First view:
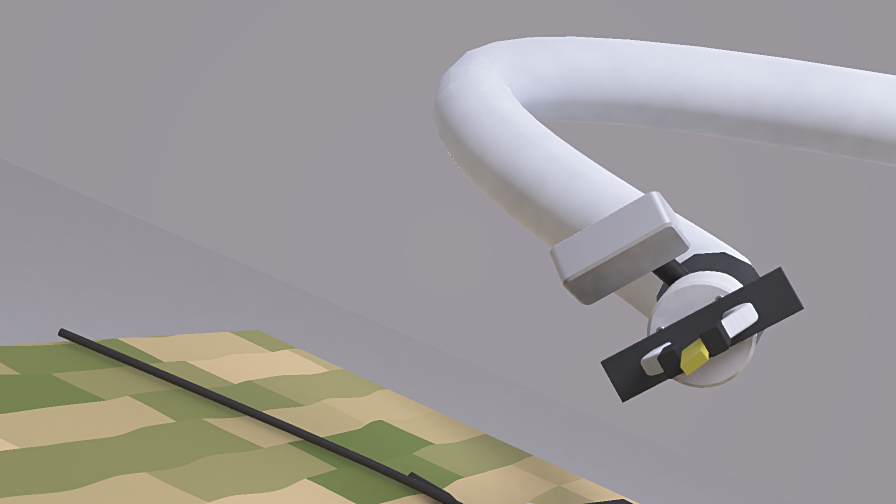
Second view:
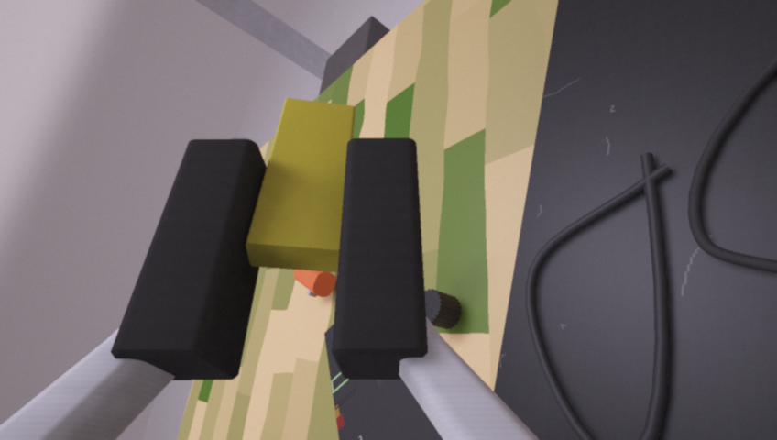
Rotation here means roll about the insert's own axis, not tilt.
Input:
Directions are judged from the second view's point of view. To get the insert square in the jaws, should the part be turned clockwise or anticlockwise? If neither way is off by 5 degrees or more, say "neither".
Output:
anticlockwise
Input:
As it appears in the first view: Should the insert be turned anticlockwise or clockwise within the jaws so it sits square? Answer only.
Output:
clockwise
